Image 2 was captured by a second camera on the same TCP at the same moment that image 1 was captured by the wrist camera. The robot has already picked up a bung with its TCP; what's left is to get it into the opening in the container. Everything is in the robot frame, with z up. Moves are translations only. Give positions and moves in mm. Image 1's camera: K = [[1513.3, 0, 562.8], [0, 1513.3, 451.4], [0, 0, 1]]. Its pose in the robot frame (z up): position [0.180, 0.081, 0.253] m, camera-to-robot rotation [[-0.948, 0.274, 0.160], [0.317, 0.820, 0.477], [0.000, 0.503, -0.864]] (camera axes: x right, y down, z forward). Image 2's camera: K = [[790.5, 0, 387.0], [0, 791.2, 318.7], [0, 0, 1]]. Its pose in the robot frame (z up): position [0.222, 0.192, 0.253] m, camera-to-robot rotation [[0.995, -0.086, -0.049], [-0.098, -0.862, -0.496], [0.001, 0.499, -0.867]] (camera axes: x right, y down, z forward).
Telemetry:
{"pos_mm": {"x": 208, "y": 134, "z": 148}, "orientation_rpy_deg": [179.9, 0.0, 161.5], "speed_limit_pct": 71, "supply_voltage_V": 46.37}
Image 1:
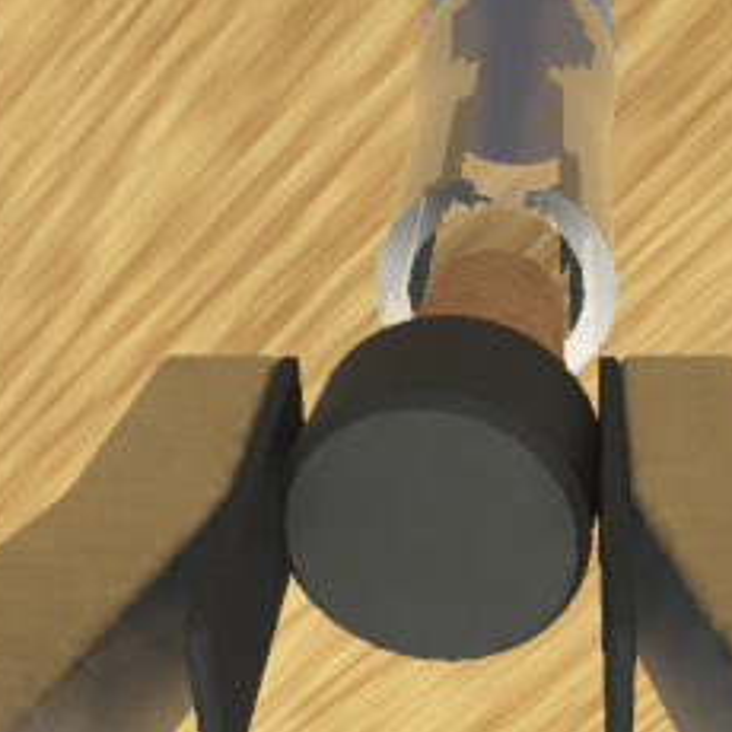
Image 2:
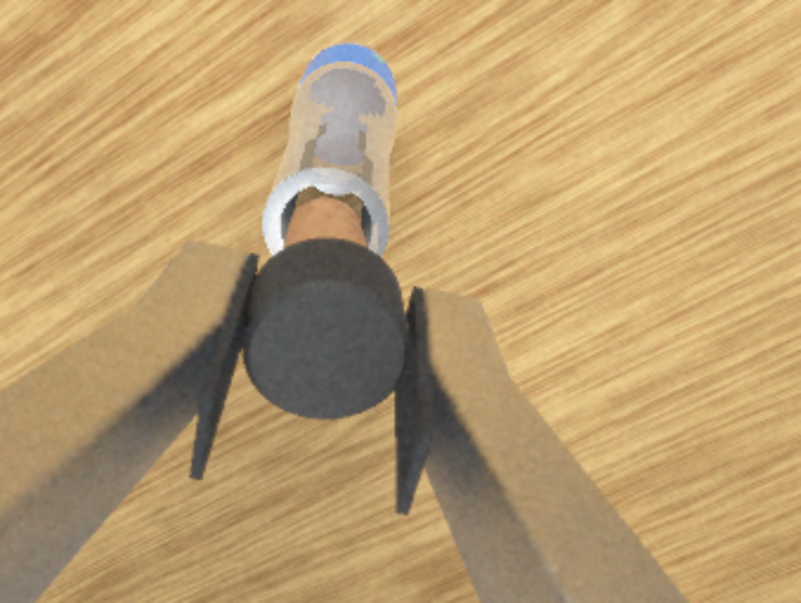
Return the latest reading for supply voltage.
46.37 V
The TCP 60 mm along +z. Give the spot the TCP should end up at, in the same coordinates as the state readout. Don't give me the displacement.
{"x": 208, "y": 134, "z": 208}
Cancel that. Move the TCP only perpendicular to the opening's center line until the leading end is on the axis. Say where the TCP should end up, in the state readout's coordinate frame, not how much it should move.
{"x": 208, "y": 133, "z": 148}
